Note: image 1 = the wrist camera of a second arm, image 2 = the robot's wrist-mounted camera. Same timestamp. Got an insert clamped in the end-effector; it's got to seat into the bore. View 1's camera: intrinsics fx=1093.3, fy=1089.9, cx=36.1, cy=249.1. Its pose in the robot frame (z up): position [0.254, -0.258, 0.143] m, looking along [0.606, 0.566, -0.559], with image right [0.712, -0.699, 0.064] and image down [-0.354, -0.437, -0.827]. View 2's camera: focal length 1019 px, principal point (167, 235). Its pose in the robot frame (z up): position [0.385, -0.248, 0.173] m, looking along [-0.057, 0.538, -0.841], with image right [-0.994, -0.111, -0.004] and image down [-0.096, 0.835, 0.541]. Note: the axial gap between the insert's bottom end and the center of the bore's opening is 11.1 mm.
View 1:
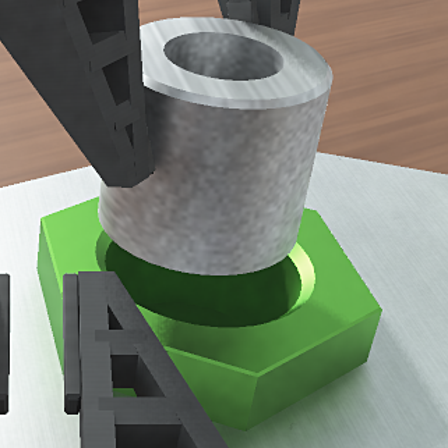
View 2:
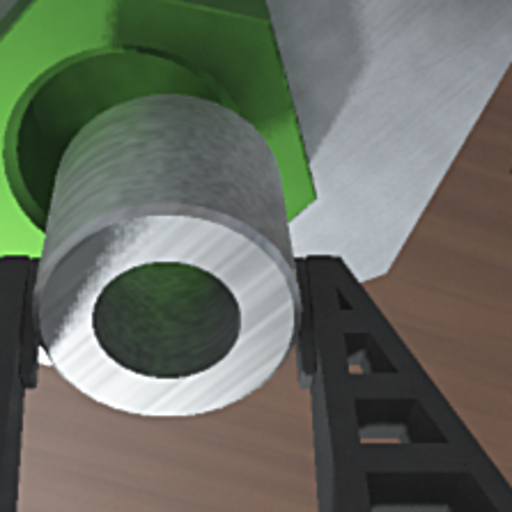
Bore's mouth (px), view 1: (204, 259)
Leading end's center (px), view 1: (197, 219)
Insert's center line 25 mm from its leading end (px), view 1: (221, 71)
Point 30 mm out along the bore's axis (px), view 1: (234, 96)
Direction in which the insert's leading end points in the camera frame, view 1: [-0.06, 0.84, 0.55]
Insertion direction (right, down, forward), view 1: [-0.06, 0.83, 0.56]
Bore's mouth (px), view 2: (126, 161)
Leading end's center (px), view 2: (168, 197)
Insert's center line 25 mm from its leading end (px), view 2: (166, 309)
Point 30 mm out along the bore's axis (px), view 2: (117, 279)
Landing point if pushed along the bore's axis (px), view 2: (169, 158)
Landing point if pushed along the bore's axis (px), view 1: (186, 276)
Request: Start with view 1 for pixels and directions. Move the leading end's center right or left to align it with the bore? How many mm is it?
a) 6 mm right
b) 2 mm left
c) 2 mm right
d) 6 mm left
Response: c
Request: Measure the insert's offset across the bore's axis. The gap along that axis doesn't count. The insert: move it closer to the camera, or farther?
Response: Farther
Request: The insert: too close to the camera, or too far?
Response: Too close
